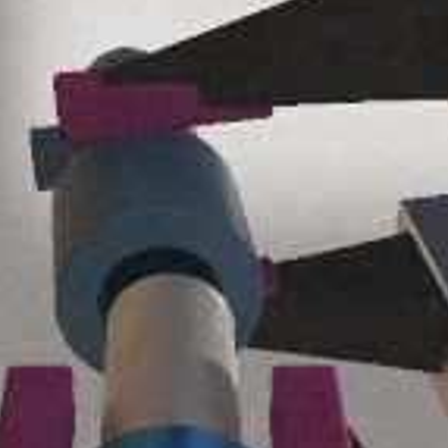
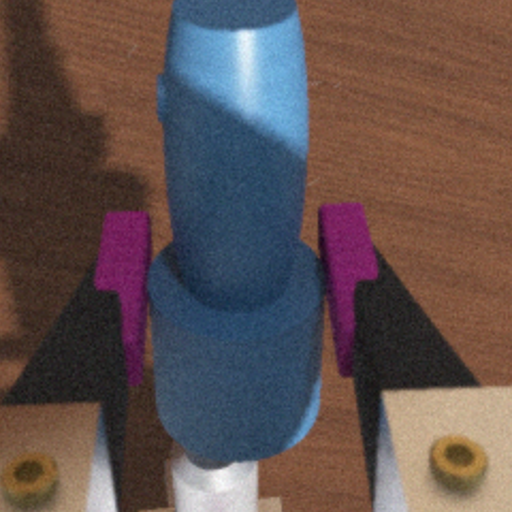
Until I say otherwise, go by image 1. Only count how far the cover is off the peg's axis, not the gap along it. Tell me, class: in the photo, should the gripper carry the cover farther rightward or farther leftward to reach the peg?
It should carry it farther rightward.

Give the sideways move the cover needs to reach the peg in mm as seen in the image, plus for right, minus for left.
+1 mm

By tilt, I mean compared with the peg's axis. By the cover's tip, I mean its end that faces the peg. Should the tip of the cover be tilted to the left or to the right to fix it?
The tip should be tilted to the left.

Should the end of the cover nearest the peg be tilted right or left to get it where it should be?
left

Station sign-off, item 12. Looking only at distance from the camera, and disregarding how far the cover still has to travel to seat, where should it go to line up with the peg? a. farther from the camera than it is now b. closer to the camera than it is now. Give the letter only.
b
